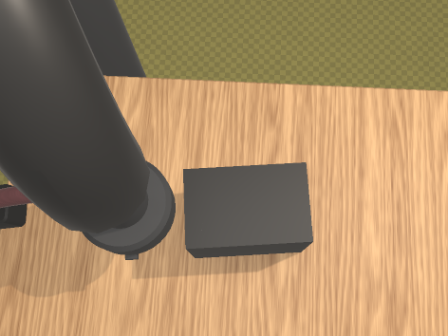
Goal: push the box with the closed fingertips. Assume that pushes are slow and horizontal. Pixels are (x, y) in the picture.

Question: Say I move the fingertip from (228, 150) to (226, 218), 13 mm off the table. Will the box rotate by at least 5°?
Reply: Yes.
